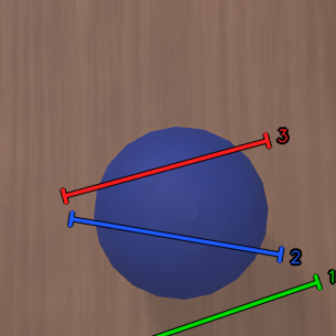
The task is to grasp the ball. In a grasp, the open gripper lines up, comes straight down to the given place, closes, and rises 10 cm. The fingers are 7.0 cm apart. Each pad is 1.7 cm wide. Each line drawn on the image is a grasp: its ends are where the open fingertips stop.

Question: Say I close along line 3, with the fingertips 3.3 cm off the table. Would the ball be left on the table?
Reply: No
